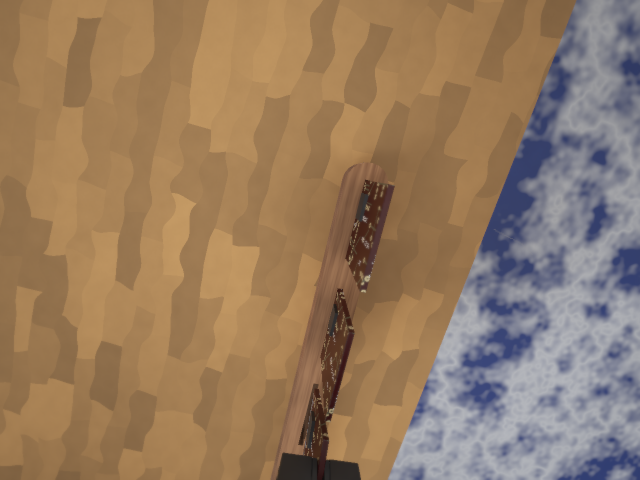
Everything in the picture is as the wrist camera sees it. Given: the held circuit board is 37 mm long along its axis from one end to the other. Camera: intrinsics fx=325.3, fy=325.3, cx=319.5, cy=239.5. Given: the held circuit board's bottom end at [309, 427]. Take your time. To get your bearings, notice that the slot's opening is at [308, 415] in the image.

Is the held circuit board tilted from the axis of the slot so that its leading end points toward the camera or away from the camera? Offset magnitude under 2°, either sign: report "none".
away
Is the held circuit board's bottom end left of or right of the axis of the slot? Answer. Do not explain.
right
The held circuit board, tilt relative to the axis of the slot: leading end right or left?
left
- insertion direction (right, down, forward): [-0.03, -0.21, 0.98]
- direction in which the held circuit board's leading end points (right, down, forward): [-0.07, 0.10, 0.99]
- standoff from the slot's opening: 0.63 cm
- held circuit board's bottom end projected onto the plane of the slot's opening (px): [309, 414]
